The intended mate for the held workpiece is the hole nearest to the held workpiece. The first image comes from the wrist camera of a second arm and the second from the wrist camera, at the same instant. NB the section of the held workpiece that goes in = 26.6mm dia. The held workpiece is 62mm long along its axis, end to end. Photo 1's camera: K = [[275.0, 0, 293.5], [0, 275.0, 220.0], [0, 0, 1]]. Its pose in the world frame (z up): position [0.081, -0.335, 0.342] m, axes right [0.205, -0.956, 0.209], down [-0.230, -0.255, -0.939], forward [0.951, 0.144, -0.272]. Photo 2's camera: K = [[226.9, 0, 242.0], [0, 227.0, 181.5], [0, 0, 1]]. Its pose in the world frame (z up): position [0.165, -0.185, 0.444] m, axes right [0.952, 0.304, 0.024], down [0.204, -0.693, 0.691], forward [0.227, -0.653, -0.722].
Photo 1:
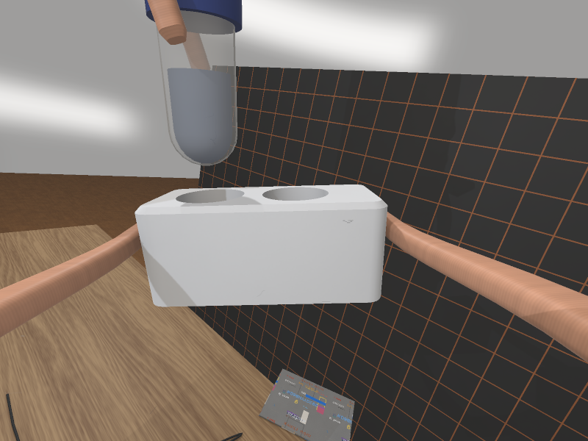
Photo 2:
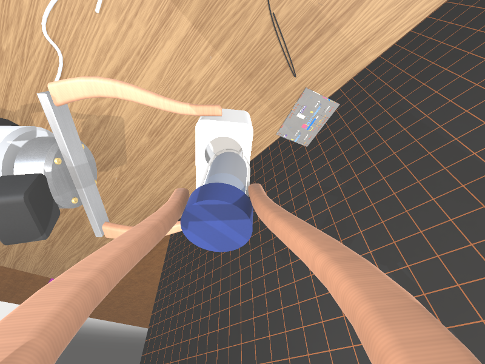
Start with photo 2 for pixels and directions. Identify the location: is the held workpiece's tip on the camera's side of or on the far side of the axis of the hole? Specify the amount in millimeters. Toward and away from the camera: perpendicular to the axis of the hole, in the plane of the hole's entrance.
camera's side, 2.2 mm
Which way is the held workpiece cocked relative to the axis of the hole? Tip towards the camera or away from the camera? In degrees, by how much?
towards, 4.6 deg
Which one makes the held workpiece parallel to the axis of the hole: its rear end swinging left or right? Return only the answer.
right
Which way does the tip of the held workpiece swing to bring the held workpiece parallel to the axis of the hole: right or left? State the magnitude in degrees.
left, 4.8 deg
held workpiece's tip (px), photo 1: [206, 164]
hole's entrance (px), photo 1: [211, 195]
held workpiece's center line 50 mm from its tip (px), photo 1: [196, 23]
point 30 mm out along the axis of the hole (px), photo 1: [202, 119]
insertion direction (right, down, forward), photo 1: [0.03, 0.95, 0.30]
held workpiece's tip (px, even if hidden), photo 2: [231, 160]
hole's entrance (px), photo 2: [224, 155]
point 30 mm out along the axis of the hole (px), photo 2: [221, 175]
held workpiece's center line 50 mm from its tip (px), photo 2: [220, 209]
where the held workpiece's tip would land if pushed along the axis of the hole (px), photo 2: [231, 152]
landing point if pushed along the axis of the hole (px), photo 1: [209, 193]
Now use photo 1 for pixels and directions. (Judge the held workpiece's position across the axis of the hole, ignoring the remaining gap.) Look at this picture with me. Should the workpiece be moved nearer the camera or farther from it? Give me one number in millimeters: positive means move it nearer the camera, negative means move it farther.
+5.5 mm
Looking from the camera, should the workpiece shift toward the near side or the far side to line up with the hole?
Near side
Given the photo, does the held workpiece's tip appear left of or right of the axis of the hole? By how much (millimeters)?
left, 0.5 mm
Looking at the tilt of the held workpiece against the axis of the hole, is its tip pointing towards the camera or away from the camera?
away
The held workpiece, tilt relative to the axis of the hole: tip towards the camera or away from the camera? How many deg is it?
away, 6.0 deg
